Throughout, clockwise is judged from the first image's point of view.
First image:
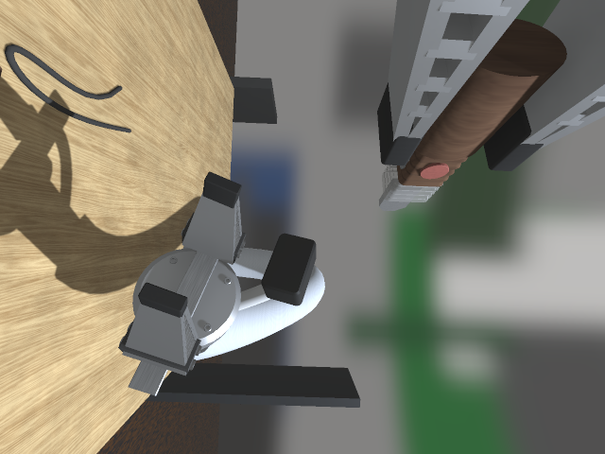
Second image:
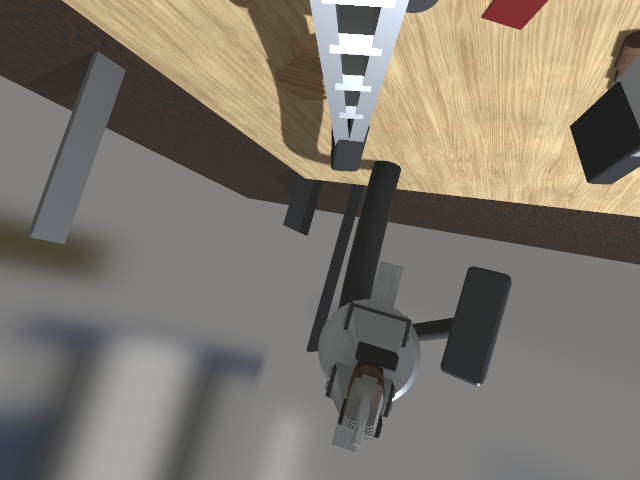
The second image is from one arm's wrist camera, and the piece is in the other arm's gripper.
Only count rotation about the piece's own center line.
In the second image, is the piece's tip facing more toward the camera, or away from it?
toward
